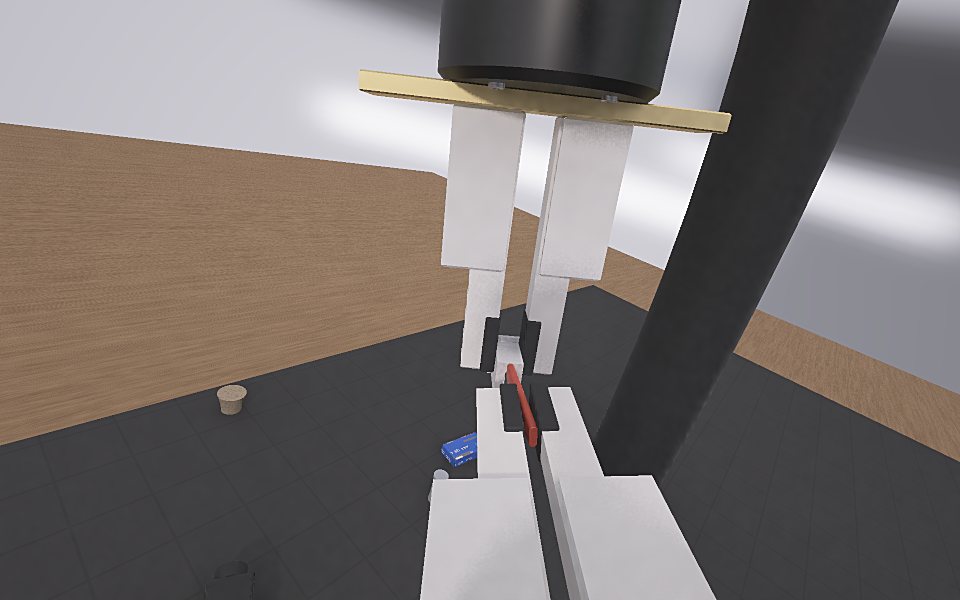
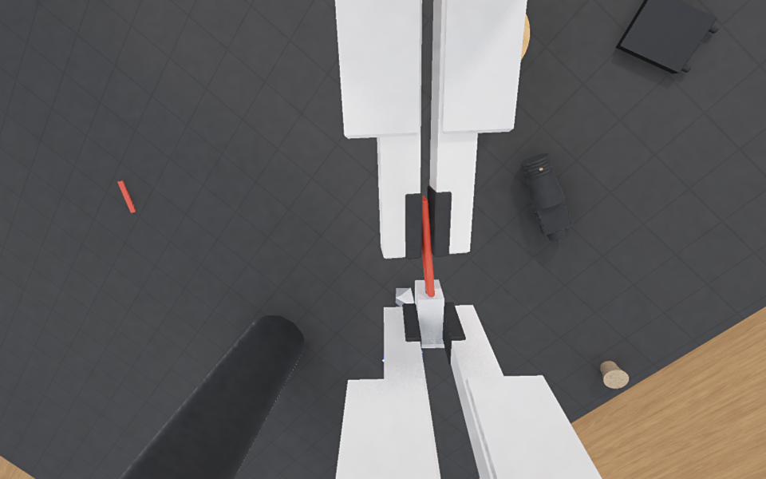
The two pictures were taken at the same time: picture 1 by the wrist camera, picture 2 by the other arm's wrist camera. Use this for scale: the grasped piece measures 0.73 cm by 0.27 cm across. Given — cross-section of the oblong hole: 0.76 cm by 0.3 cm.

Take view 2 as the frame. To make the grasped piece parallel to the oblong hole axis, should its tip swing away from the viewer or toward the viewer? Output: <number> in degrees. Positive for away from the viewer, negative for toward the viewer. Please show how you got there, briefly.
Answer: If it were straight, the grasped piece would be seen about 57° from end-on
It's seen about 58° from end-on
Its tail end leans 58 - 57 = 1° away from the viewer, so its tip points toward the viewer
Answer: 1
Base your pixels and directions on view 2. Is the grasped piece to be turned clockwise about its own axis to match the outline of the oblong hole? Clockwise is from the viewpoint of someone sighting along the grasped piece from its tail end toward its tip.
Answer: Yes
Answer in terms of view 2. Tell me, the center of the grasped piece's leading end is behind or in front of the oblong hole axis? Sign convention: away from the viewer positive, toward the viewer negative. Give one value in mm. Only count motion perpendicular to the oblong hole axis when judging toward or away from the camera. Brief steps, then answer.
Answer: View 2: tip at [430, 292], oblong hole at [428, 289]
View 1: tip at [510, 371], oblong hole at [508, 380]
Let g be the gap along the axis, d the offset away from view 2's camera, and s the offset to the right in view 2
s ≈ 0.5 mm
In view 2 it looks -1.3 mm out along the axis: 0.85 g + 0.53 d = -1.3
In view 1 it looks -3.0 mm out along the axis: 0.5 g + 0.79 d - 0.34 s = -3.0
Solving: g = 1.2 mm, d = -4.3 mm
Answer: -4.3
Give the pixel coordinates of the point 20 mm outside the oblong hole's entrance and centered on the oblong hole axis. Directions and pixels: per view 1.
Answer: [513, 409]
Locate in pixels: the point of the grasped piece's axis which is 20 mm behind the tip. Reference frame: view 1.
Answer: [520, 401]
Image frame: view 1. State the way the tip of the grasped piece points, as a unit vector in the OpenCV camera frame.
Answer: [-0.11, -0.35, 0.93]
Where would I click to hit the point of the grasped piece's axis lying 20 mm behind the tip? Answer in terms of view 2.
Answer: [426, 247]
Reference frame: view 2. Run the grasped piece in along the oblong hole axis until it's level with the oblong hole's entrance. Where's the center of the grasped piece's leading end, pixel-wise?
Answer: [430, 295]
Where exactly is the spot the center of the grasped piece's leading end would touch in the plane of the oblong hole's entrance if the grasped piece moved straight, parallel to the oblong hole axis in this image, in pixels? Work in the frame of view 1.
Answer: [509, 370]
